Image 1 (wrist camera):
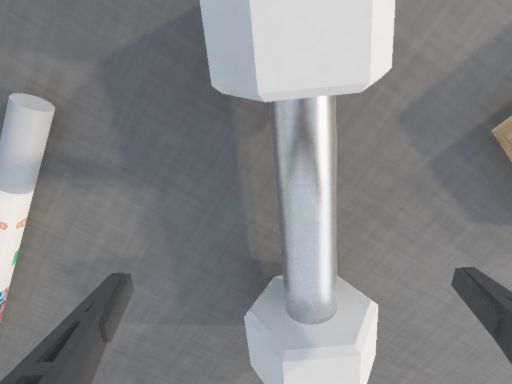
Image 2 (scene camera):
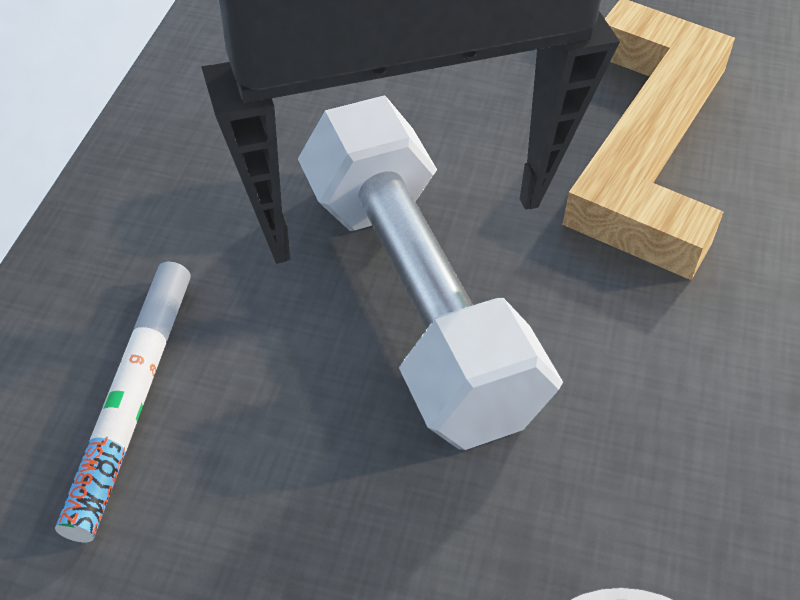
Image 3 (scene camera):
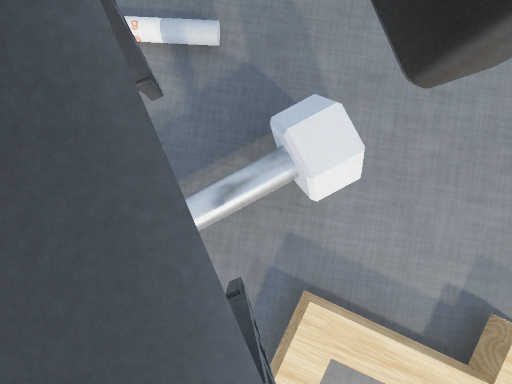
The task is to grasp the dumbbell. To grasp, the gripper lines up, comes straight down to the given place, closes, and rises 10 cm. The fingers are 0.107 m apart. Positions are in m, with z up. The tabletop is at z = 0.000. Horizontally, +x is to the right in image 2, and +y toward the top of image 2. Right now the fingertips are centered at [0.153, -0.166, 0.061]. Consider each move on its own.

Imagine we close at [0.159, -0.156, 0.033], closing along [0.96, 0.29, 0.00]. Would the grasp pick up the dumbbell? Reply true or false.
false

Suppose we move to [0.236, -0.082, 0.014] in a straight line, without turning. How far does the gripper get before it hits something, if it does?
About 0.067 m

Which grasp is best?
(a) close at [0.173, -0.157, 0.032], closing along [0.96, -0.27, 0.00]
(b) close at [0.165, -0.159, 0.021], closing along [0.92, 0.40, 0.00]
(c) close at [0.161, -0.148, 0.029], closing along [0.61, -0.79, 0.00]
(b)

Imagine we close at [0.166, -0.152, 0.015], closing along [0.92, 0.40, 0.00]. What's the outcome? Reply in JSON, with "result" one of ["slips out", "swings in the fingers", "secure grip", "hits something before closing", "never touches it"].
{"result": "secure grip"}

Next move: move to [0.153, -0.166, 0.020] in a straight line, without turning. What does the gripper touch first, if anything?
Nothing
